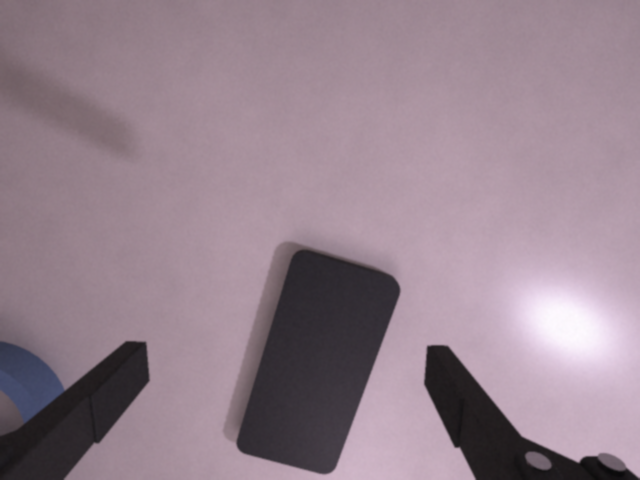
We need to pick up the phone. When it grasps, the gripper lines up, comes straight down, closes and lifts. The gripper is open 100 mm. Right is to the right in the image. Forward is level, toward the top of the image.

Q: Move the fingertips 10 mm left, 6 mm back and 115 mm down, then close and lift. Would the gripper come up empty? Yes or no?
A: Yes

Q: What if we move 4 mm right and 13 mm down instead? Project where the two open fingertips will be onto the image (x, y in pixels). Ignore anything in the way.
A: (175, 343) and (426, 346)

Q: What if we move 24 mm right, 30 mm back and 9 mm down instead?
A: (224, 418) and (473, 421)

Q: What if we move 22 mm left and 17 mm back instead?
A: (93, 402) and (363, 405)

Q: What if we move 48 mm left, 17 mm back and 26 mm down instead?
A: (70, 365) and (297, 368)

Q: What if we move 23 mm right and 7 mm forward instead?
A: (211, 344) and (490, 347)

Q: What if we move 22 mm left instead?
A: (88, 362) and (364, 366)
